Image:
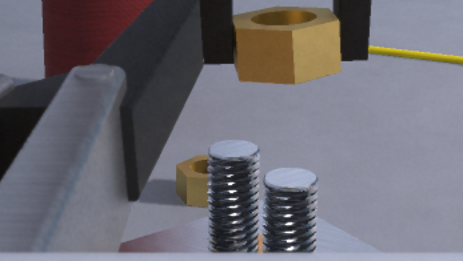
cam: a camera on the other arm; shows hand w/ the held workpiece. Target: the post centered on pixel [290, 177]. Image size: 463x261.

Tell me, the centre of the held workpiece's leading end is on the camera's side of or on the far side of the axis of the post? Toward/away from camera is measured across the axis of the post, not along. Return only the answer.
Camera's side
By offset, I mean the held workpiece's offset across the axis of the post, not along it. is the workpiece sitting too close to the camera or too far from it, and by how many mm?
too close to the camera, 16.5 mm
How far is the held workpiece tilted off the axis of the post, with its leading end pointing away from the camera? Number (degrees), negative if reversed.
-1
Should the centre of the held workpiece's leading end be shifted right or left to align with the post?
Right
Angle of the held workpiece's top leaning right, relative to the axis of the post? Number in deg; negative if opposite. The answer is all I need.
-4
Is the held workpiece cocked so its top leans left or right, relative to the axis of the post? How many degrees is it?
Left, 4°
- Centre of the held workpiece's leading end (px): (286, 69)
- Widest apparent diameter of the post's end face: 51 px
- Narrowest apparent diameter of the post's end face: 20 px
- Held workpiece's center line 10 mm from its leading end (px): (284, 31)
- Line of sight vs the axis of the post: 67°
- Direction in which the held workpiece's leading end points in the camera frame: [0.03, 0.97, 0.25]
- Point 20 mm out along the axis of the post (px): (292, 110)
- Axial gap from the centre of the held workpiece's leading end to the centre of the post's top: 36.7 mm
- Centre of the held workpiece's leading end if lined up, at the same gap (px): (294, 52)
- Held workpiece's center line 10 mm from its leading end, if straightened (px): (287, 31)
